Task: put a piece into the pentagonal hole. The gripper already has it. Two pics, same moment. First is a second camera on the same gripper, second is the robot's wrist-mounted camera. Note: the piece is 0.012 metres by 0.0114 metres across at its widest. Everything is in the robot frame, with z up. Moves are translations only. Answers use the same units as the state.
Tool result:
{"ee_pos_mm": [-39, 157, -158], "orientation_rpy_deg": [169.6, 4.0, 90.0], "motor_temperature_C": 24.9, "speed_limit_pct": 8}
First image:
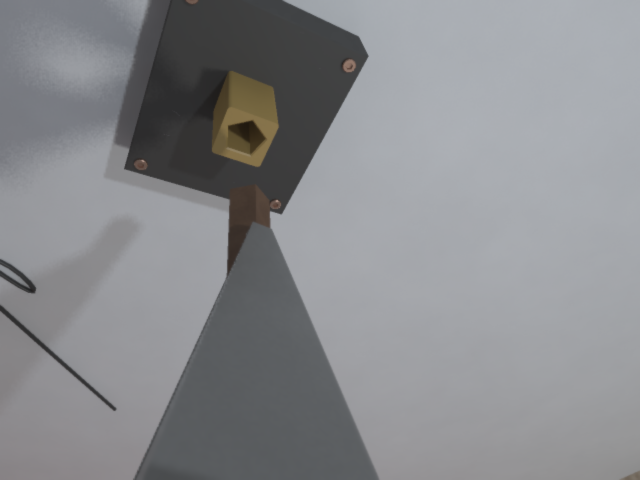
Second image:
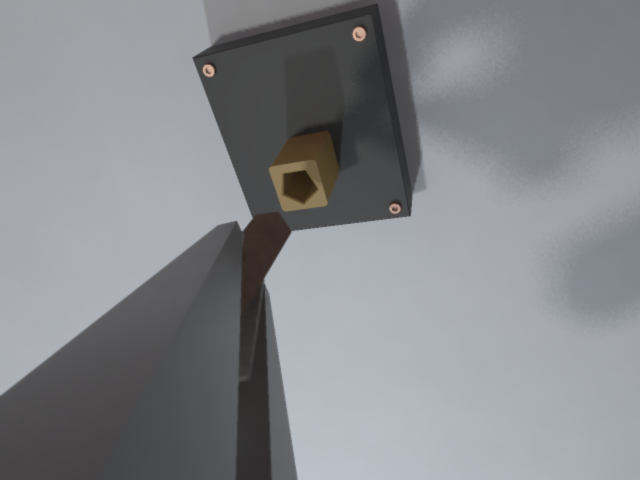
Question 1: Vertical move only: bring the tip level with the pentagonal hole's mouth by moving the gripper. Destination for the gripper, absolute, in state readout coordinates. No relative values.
[-39, 157, -188]
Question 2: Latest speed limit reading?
8%
